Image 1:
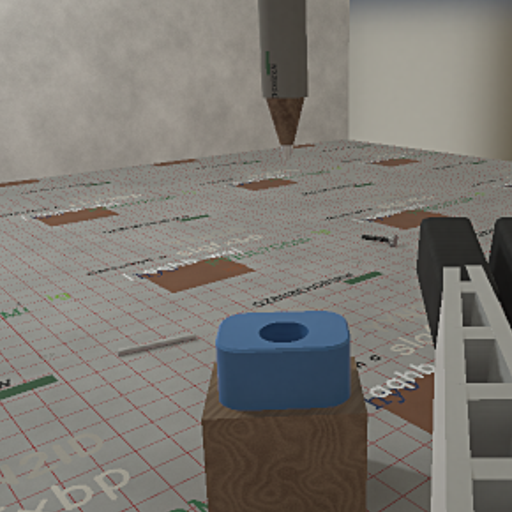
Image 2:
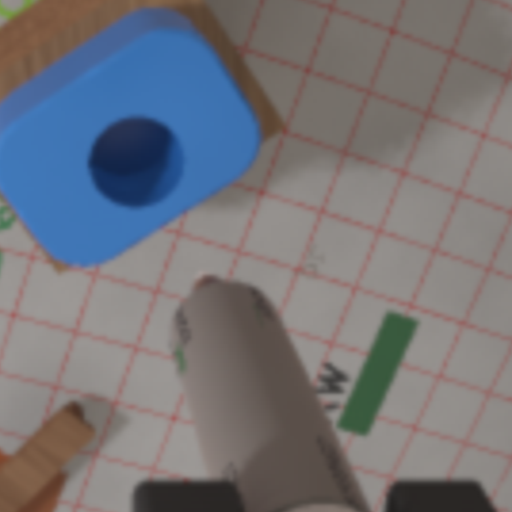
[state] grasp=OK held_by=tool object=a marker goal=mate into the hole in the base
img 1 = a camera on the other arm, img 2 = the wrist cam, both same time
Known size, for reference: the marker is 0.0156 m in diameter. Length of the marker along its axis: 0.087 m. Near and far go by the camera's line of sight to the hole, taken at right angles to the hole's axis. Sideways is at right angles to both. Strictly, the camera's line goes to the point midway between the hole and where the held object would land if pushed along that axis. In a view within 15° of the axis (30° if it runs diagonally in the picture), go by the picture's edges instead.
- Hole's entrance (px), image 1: (283, 331)
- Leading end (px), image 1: (287, 160)
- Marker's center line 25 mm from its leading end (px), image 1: (284, 86)
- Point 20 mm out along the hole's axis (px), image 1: (282, 282)
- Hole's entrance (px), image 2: (136, 162)
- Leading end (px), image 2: (202, 275)
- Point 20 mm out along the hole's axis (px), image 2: (149, 194)
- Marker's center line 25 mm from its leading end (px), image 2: (229, 343)
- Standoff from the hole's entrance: 65 mm
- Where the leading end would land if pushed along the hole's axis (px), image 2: (149, 155)
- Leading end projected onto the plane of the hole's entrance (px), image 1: (291, 331)

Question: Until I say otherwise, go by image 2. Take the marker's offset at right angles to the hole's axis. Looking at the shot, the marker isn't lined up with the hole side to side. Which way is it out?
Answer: Right

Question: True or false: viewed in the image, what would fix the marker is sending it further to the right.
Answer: False
